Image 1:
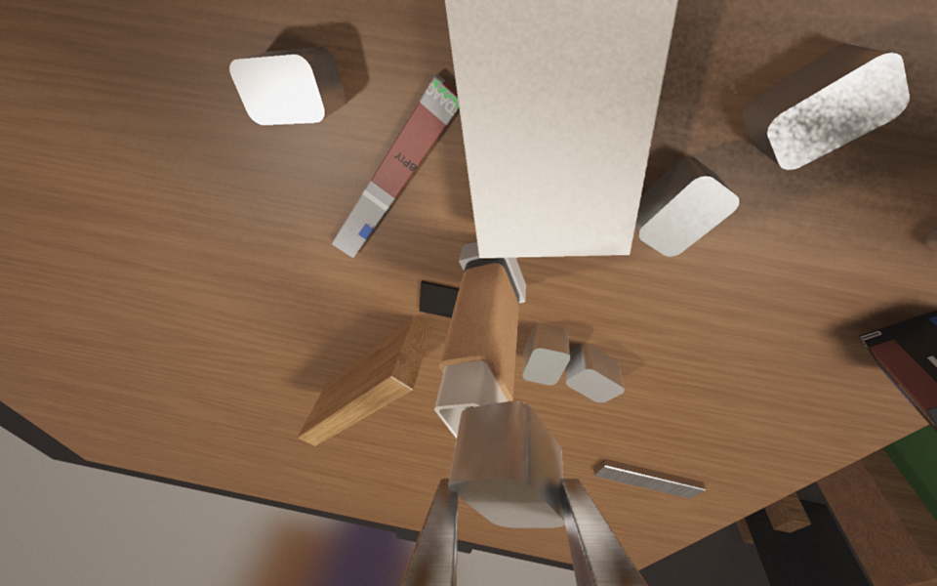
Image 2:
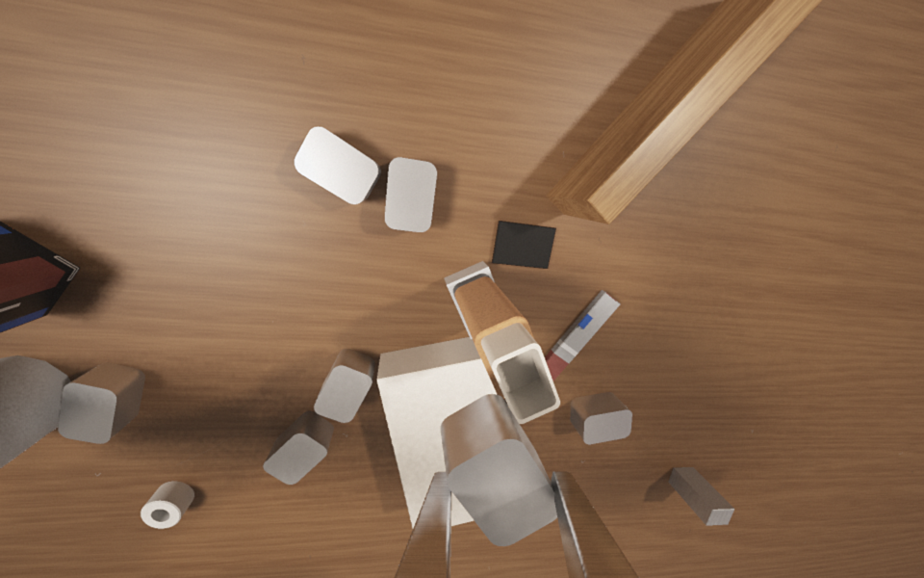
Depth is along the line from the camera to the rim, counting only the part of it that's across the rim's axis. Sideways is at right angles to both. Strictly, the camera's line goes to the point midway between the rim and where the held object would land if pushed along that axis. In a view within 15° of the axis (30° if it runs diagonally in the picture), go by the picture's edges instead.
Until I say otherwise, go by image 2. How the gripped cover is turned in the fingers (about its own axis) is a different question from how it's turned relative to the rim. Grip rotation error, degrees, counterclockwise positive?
+29.3°
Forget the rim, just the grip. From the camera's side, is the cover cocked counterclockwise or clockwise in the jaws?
counterclockwise
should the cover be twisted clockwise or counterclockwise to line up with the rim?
clockwise
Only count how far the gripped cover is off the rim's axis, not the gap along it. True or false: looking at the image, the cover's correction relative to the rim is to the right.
True
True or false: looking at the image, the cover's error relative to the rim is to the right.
False
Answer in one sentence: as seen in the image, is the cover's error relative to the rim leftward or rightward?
Its error is leftward.
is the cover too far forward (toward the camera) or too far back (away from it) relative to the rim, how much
too far back, 10.2 mm
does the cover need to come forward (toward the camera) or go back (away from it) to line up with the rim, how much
forward, 10.2 mm
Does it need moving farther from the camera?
No.
